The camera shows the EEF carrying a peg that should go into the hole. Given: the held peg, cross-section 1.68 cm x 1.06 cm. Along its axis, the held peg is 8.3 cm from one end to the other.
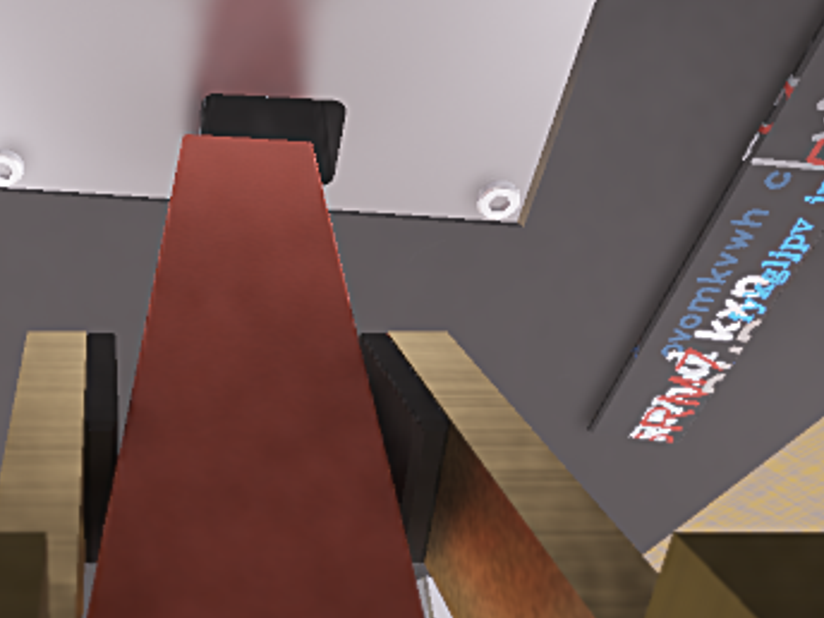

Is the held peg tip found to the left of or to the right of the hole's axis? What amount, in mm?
Left, 3.3 mm

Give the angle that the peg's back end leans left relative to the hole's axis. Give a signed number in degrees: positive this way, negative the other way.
-1

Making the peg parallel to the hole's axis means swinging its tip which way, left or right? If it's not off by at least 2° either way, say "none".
none

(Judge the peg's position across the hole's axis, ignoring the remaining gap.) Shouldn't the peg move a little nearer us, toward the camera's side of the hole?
Yes

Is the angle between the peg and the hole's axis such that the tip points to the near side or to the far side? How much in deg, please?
Far side, 11°
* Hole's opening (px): (268, 141)
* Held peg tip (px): (243, 177)
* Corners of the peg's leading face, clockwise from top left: (182, 134), (313, 142), (302, 219), (177, 210)
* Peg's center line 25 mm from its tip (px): (243, 254)
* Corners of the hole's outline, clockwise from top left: (201, 92), (348, 100), (332, 186), (195, 177)
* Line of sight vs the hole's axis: 28°
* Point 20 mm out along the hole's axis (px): (269, 220)

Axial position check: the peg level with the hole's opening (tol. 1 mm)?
No
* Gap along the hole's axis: 7.1 mm
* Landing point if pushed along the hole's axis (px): (244, 151)
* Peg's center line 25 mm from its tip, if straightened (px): (238, 291)
